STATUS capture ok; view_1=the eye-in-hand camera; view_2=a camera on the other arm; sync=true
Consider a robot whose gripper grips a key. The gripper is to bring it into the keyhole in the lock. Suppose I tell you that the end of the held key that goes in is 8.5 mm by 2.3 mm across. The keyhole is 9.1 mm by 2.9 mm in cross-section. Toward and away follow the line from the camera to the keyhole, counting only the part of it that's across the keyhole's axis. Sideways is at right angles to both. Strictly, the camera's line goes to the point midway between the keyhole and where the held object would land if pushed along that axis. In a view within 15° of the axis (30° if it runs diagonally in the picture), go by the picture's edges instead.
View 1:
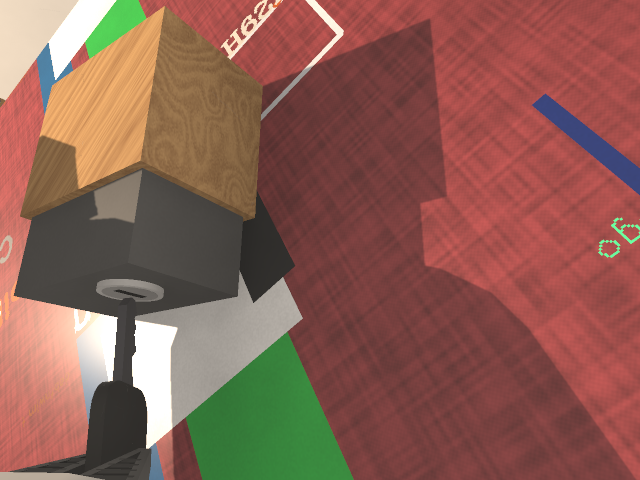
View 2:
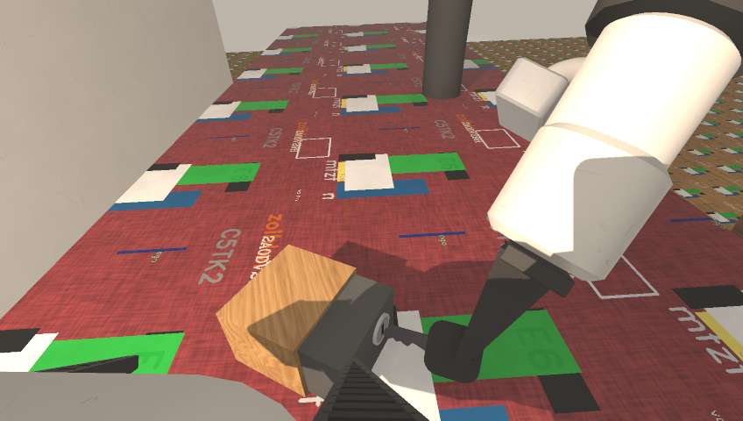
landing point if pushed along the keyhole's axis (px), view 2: [382, 330]
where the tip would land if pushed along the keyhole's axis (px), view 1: [130, 294]
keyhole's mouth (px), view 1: [130, 293]
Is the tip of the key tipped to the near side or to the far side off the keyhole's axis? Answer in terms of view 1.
far side
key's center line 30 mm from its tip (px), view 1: [121, 415]
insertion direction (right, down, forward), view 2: [-0.89, -0.24, 0.39]
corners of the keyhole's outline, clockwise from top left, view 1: [112, 290], [118, 289], [147, 296], [141, 298]
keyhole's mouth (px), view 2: [382, 329]
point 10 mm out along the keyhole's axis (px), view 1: [124, 330]
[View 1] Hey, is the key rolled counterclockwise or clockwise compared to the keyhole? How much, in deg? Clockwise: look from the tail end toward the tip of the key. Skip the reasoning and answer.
clockwise, 34°
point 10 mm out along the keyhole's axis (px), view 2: [399, 336]
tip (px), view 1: [129, 299]
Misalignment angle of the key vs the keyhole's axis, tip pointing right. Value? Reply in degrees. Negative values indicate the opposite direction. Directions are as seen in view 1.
-4
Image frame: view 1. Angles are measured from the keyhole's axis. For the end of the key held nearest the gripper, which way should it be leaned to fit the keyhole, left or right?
left
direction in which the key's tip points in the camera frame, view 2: [-0.94, -0.17, 0.29]
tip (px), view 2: [384, 331]
